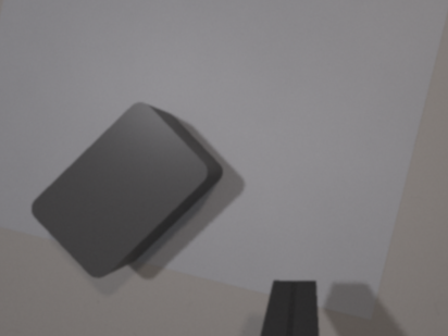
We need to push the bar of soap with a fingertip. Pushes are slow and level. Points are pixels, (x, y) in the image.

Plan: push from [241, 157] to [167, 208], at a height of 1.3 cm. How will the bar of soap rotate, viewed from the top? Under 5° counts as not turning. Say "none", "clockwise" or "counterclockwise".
clockwise
